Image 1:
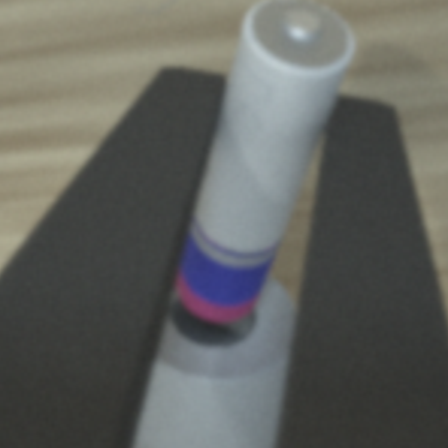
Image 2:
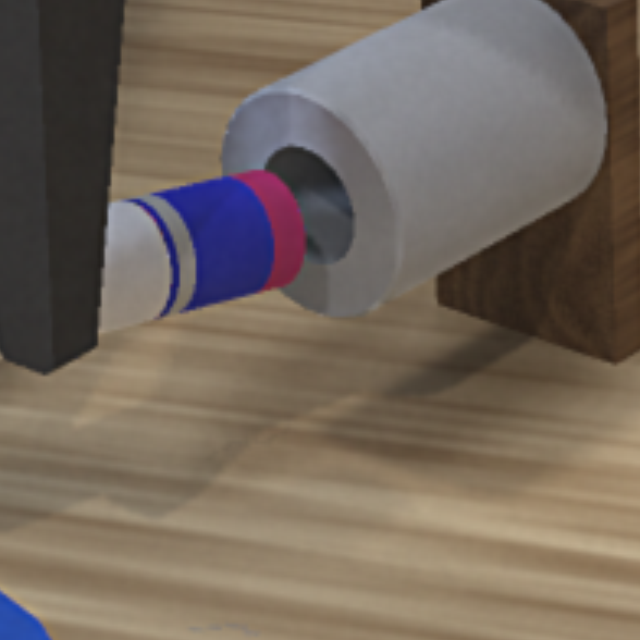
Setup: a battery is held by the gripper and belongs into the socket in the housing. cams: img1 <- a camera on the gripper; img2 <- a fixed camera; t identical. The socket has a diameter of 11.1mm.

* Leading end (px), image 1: [218, 287]
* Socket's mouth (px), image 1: [213, 314]
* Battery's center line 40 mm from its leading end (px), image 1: [290, 61]
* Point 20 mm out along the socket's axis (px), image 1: [227, 199]
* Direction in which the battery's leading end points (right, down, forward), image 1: [-0.23, 0.65, 0.72]
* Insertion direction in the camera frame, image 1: [-0.13, 0.78, 0.62]
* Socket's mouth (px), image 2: [307, 205]
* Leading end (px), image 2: [269, 228]
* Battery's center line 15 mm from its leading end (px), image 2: [135, 260]
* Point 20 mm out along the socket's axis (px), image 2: [150, 288]
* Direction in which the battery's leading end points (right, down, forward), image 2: [0.74, -0.28, 0.62]
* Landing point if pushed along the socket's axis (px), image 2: [307, 208]
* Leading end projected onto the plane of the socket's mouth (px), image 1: [215, 312]
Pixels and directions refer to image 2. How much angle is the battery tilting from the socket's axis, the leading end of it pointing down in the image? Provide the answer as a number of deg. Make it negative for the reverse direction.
+11
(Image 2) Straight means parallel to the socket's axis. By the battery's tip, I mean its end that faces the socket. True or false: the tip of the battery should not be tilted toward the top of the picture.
False
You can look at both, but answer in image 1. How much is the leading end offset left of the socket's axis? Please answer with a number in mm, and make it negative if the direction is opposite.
-0.1
